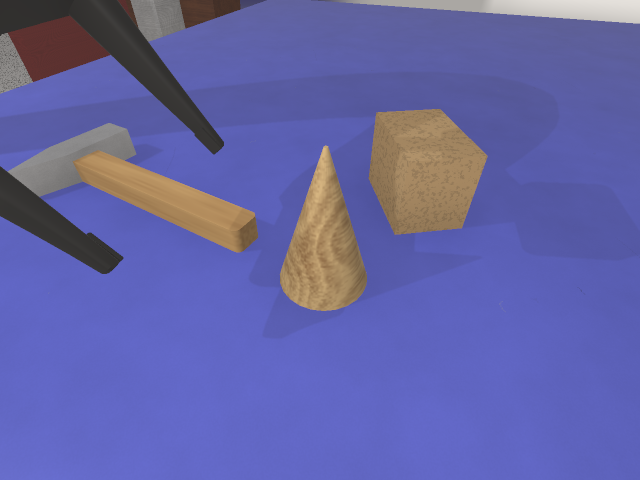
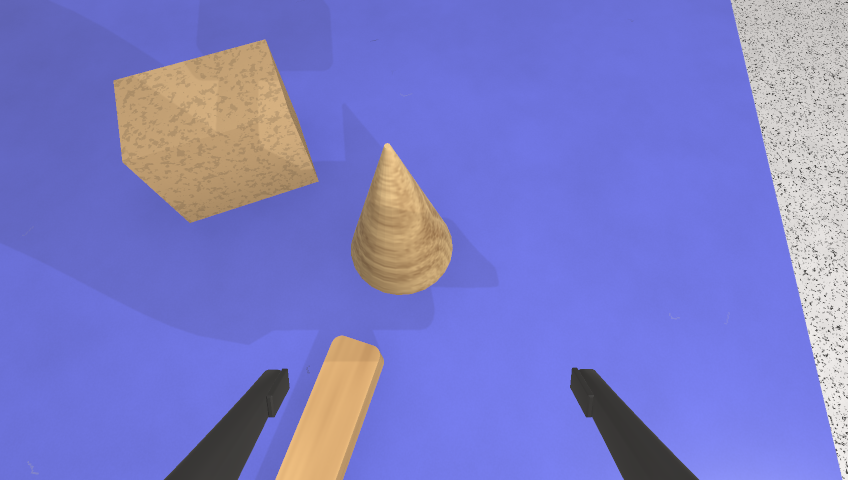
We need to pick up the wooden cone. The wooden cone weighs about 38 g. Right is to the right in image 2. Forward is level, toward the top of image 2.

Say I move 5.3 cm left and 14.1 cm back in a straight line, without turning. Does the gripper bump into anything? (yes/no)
no
